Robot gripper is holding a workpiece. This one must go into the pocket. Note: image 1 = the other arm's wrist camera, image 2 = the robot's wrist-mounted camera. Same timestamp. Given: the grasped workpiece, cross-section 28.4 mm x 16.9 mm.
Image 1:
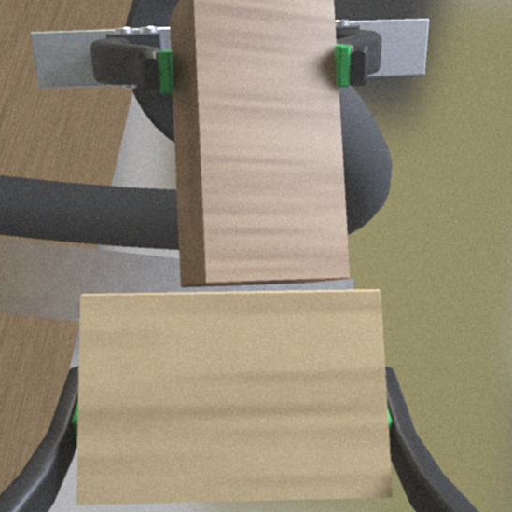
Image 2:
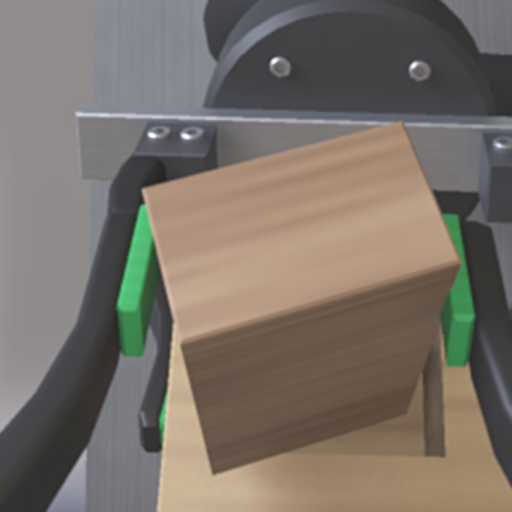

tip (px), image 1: (263, 283)
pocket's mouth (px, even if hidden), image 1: (230, 299)
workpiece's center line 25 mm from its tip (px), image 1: (256, 156)
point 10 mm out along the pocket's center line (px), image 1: (229, 248)
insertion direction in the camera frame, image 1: [0.02, 0.99, -0.15]
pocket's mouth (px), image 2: (337, 384)
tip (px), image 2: (293, 386)
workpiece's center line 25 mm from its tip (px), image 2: (295, 327)
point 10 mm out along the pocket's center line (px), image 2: (338, 370)
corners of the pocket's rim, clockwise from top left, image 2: (236, 316), (440, 321), (445, 457), (229, 451)
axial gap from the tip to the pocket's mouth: 3 mm
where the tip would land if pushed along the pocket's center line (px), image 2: (294, 391)
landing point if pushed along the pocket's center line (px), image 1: (263, 299)
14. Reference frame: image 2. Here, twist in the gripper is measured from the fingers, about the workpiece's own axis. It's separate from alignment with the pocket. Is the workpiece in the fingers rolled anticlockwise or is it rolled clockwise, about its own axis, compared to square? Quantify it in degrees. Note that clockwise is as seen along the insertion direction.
anticlockwise, 19°
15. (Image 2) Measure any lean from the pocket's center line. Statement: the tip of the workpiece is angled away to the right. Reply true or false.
false
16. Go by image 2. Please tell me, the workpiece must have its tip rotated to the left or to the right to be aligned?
To the right.
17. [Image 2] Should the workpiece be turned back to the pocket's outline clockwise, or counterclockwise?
clockwise
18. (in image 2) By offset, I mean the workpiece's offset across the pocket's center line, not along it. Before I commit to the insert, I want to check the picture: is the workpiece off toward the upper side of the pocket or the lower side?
It's off toward the lower side in the picture.
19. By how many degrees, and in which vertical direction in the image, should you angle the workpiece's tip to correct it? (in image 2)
5° up
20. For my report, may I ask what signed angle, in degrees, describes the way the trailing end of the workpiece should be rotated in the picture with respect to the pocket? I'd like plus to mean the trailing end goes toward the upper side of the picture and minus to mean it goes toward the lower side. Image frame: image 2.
-5°
